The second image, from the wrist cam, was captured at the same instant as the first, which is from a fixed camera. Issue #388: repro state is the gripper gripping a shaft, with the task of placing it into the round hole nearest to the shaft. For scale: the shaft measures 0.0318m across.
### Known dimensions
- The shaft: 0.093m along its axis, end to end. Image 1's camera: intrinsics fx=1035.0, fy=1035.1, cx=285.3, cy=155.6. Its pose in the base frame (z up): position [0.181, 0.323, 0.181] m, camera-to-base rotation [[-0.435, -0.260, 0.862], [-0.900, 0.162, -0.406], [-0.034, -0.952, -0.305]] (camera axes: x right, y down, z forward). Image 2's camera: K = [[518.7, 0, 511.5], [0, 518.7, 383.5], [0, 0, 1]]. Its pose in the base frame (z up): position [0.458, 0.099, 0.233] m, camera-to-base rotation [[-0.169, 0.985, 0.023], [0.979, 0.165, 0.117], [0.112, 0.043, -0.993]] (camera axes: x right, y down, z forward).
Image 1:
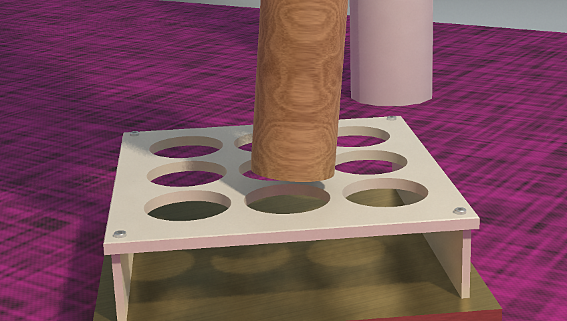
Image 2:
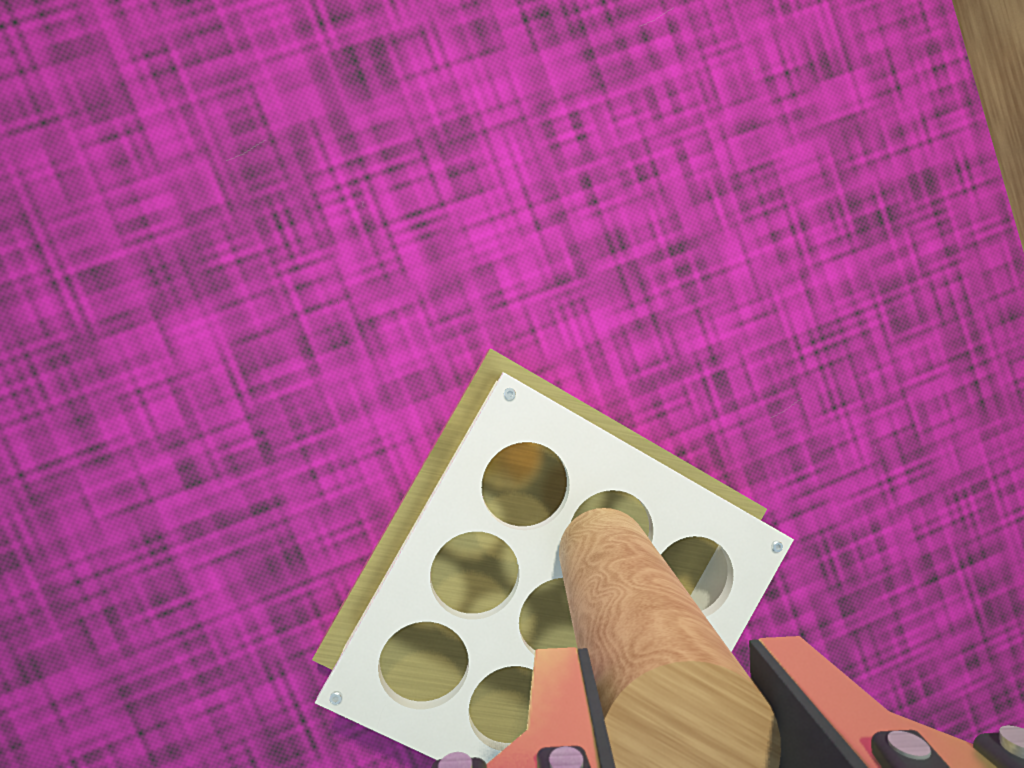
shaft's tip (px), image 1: (292,170)
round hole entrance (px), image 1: (287,198)
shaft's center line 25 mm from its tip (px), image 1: (296,105)
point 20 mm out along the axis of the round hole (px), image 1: (285,147)
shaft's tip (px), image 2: (603,552)
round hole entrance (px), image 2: (611,533)
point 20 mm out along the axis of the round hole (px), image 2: (629,552)
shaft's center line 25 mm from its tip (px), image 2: (616,582)
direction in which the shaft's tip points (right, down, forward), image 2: [0.01, -0.05, 1.00]
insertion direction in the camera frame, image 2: [-0.11, -0.04, 0.99]
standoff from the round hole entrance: 8.7 mm
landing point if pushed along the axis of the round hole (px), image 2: (596,543)
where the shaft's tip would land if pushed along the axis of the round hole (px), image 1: (293,192)
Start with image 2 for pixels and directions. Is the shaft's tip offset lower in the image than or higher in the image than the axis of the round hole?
lower
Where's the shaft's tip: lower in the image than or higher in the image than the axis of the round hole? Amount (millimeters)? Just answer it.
3.7 mm lower
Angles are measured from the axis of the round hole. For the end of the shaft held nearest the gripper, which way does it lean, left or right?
left
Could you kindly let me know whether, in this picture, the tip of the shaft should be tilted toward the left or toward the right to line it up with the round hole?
The tip should be tilted toward the left.
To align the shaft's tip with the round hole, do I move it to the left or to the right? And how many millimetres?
5.6 mm right
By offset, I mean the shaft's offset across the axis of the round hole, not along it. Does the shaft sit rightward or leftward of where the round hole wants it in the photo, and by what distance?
Leftward, 5.6 mm
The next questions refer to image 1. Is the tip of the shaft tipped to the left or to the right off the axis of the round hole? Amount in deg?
6° left
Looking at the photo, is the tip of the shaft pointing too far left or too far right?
It's pointing too far left.
